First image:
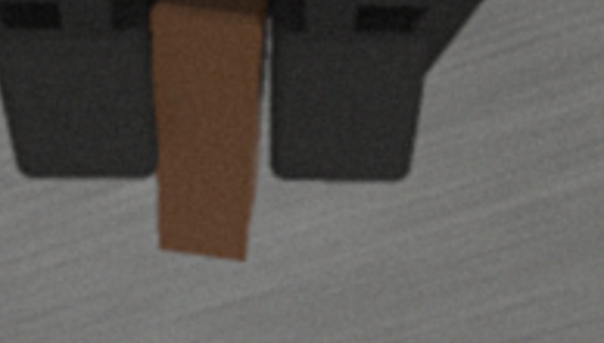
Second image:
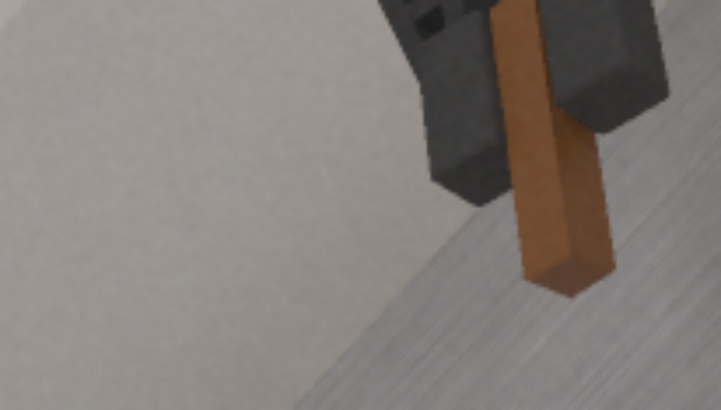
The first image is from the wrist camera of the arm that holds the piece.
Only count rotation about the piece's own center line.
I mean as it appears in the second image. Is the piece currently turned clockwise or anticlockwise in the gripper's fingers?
Anticlockwise
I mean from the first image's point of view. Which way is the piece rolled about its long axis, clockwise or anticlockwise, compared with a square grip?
Clockwise
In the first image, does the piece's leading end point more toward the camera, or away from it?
Away
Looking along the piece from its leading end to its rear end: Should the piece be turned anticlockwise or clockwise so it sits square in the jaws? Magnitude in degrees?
Clockwise, 7.5°
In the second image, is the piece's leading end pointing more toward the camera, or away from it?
Toward
